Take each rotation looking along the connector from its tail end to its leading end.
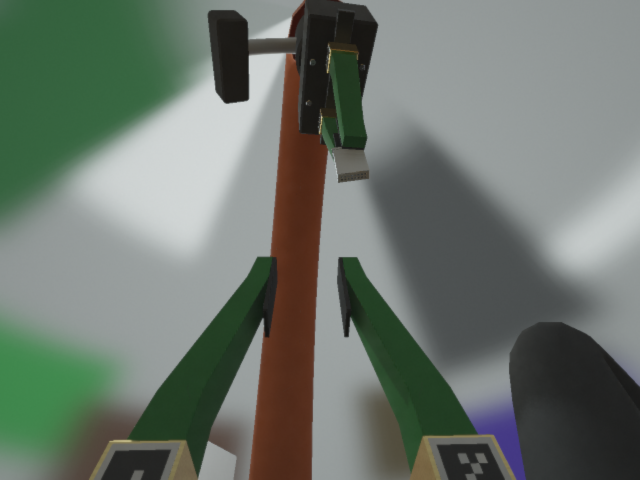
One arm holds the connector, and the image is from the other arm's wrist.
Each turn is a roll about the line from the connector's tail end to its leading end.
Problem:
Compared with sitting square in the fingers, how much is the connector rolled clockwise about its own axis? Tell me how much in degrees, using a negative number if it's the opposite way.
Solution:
+13
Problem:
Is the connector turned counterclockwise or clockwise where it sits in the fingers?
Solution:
clockwise
